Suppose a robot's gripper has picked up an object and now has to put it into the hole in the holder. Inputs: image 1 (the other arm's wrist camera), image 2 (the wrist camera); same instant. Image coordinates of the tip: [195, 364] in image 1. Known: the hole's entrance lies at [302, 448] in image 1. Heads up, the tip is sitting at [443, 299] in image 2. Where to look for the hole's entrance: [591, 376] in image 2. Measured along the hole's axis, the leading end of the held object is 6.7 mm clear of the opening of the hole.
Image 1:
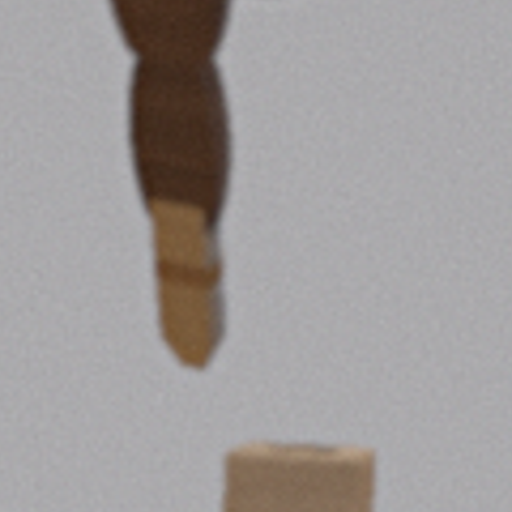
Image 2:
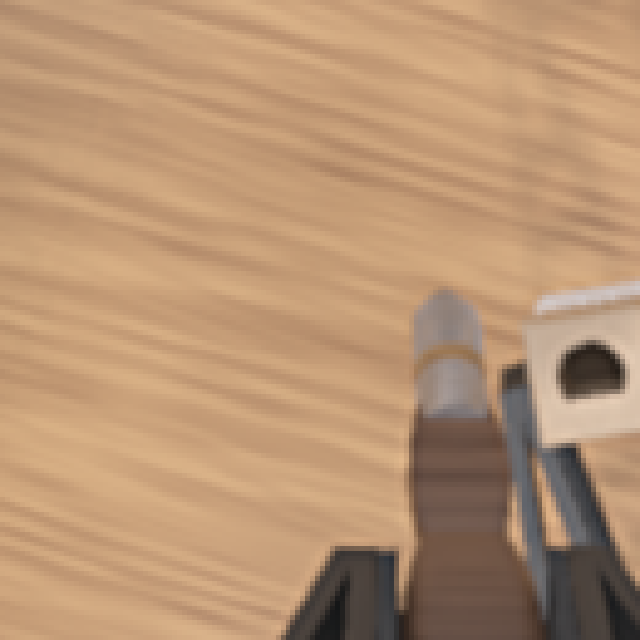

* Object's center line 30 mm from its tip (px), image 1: [176, 79]
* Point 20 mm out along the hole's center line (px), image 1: [311, 220]
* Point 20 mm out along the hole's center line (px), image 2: [585, 397]
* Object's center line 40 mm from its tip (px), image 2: [470, 619]
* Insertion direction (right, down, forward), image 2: [0.15, 0.03, 0.99]
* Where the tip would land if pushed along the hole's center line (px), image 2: [450, 295]
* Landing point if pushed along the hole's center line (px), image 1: [192, 435]
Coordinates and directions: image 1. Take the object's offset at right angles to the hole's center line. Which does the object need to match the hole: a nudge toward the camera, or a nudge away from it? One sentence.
It needs a nudge toward the camera.
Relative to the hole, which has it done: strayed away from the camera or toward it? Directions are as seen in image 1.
away
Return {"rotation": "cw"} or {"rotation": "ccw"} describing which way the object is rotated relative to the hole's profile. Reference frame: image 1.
{"rotation": "cw"}
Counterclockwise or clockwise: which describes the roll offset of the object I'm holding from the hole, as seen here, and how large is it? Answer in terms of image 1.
Clockwise, 14°.
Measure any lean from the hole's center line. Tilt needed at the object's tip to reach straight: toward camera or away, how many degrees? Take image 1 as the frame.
Toward, 35°
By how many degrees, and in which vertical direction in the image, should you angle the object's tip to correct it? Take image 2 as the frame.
34° down
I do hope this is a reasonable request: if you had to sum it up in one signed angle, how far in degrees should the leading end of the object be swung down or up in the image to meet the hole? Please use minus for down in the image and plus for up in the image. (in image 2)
-34°
